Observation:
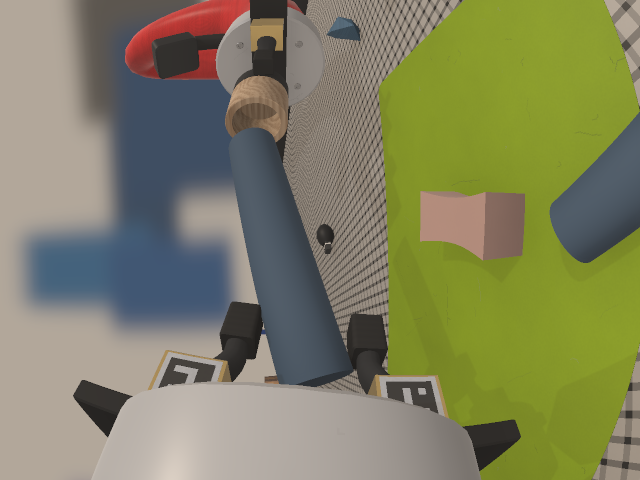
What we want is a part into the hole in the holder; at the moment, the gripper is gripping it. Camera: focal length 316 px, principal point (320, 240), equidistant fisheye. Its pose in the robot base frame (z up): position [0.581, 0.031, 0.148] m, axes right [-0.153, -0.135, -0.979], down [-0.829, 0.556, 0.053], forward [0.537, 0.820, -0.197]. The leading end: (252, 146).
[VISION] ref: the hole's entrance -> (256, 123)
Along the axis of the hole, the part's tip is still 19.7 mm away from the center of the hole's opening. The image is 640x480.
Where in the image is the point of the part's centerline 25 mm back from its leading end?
(260, 182)
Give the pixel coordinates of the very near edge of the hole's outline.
(259, 103)
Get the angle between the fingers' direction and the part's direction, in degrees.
33
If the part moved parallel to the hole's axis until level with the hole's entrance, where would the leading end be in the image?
(255, 123)
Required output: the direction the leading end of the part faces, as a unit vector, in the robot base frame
[0.99, 0.02, 0.14]
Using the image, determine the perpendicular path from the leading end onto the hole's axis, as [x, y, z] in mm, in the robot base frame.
[0.0, 0.2, -0.4]
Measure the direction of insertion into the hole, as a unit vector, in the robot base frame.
[1.00, 0.00, -0.09]
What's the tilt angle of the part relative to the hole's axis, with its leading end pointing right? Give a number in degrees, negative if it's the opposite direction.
-13
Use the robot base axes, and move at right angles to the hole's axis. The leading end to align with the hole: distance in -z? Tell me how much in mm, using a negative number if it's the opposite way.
0.4
